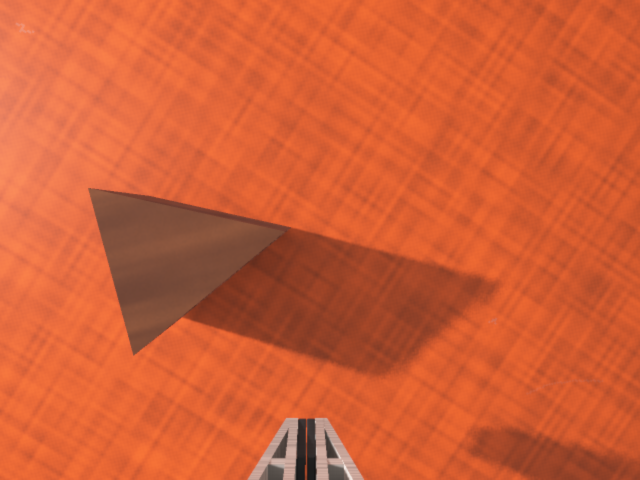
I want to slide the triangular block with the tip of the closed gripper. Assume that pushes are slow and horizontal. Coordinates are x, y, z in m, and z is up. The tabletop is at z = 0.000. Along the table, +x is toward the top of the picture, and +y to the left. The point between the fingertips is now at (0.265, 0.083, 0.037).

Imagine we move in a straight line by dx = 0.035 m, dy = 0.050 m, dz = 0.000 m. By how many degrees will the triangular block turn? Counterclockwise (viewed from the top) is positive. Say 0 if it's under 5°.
-32
